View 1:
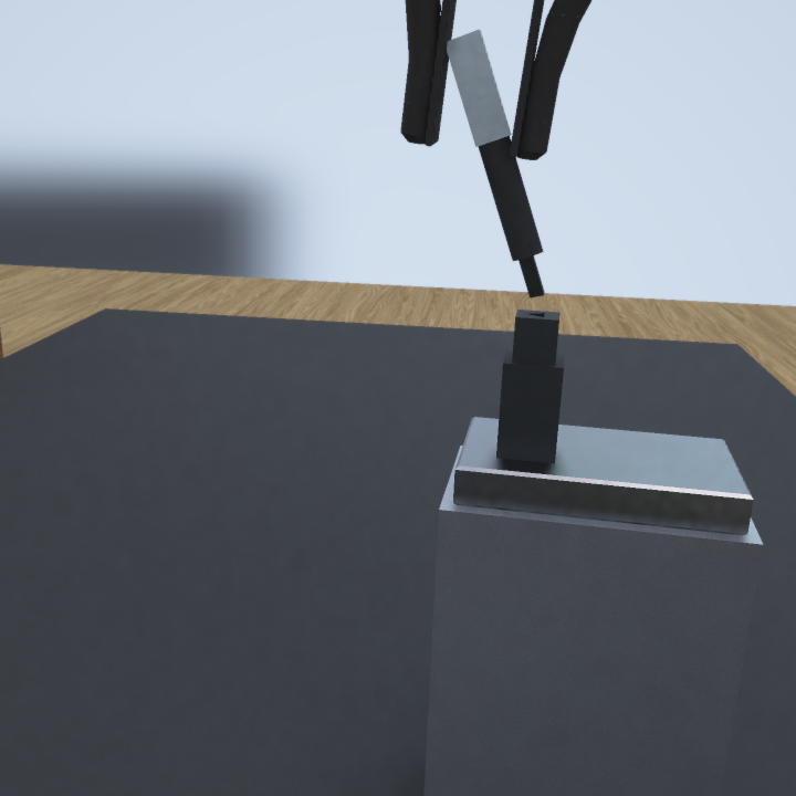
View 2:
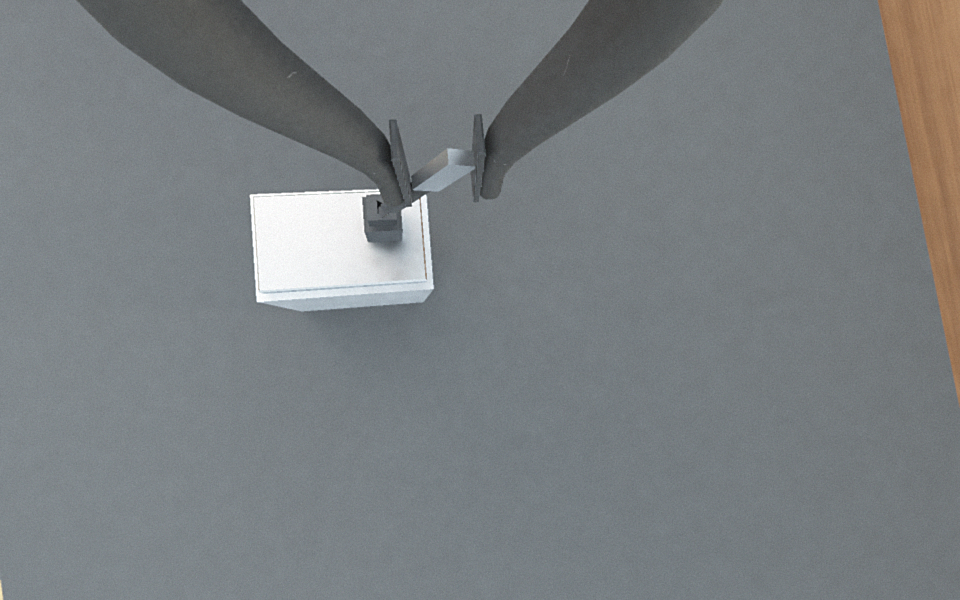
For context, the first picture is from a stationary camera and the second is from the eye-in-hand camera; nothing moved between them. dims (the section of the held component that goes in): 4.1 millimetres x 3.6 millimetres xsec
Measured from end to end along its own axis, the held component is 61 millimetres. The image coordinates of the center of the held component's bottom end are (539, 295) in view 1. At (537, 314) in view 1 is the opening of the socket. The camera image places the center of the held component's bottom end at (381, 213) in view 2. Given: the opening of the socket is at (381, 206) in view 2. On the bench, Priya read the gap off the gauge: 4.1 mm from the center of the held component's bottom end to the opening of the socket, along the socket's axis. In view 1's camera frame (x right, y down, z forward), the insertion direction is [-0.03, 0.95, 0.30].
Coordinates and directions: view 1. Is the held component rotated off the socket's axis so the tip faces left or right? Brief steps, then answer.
Tip at (539, 295)
50 mm back along its center line: (477, 87)
If it were straight, that would be at (557, 74)
The difference has a component of 79.2 px left
At about 4.46 px/mm, that's 79.2 / 4.46 = 17.8 mm
Its upper end leans asin(17.8 / 50) = 21° that way, so its tip points right
=> Right
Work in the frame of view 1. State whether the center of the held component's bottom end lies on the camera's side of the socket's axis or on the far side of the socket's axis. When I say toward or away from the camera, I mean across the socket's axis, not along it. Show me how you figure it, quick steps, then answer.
View 1: tip at (539, 295), socket at (537, 314)
View 2: tip at (381, 213), socket at (381, 206)
Let g be the gap along the axis, d the offset away from view 1's camera, and s the offset to the right in view 1
s ≈ 0.0 mm
In view 1 it looks 4.7 mm out along the axis: 0.98 g + 0.2 d = 4.7
In view 2 it looks -2.4 mm out along the axis: 0.23 g - 0.97 d + 0.05 s = -2.4
Solving: g = 4.1 mm, d = 3.4 mm
=> Far side
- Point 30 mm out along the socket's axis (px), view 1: (548, 185)
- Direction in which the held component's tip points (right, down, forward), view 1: [0.32, 0.92, 0.23]
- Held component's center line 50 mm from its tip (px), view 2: (443, 171)
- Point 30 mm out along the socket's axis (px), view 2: (378, 184)
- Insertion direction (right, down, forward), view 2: [-0.16, 0.07, 0.99]
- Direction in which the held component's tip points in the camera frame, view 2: [-0.50, 0.10, 0.86]
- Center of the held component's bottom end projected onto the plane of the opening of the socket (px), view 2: (382, 216)
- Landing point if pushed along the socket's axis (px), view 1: (538, 311)
